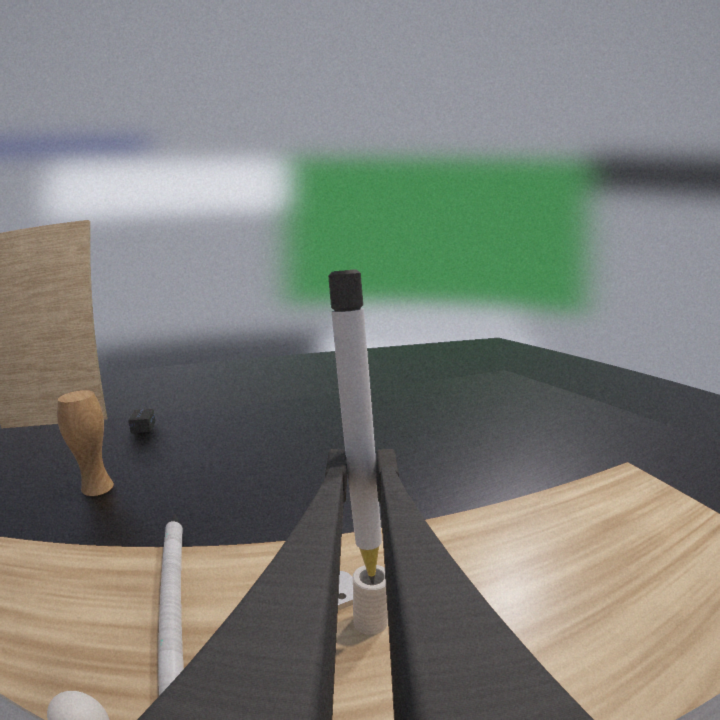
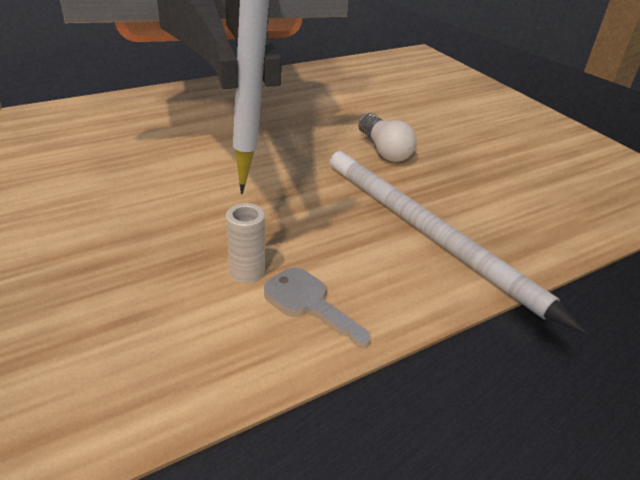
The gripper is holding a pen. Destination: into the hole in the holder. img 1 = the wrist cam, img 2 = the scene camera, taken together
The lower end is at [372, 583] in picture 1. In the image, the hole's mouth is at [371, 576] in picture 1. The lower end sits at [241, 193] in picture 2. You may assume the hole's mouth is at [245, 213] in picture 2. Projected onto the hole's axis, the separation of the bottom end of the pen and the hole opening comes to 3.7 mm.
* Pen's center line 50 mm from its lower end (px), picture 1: [361, 461]
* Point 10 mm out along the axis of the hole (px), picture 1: [372, 556]
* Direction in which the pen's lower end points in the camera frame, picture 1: [0.08, 0.97, 0.21]
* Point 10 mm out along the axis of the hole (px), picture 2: [245, 190]
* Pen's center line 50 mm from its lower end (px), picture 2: [250, 62]
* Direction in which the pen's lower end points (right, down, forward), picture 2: [-0.14, 0.79, 0.60]
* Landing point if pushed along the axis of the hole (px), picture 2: [242, 201]
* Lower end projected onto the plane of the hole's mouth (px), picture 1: [372, 590]
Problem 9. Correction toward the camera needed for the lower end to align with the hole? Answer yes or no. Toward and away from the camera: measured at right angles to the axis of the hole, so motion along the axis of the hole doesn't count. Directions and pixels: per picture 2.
Yes
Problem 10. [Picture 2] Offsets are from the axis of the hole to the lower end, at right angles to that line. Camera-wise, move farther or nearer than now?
Nearer
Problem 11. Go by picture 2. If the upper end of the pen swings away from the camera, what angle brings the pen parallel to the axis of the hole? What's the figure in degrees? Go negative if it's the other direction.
0
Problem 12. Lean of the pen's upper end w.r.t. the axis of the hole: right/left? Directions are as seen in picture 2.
Right
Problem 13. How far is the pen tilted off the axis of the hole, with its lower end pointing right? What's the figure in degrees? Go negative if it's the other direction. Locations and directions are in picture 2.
-5
